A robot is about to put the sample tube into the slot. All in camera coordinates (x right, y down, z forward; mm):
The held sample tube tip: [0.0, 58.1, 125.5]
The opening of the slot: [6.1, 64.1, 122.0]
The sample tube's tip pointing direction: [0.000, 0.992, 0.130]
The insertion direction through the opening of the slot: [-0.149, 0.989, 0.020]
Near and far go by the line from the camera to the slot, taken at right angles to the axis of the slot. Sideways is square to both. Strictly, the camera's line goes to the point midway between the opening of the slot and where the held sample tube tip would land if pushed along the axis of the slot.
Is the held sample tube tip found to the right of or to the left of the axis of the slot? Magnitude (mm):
left, 7.2 mm

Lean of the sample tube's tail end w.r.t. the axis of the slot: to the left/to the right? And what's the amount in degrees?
left, 7.8°

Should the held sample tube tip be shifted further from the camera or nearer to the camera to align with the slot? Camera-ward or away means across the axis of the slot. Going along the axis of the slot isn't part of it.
nearer

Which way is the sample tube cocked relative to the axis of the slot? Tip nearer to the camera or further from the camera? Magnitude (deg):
further, 7.2°
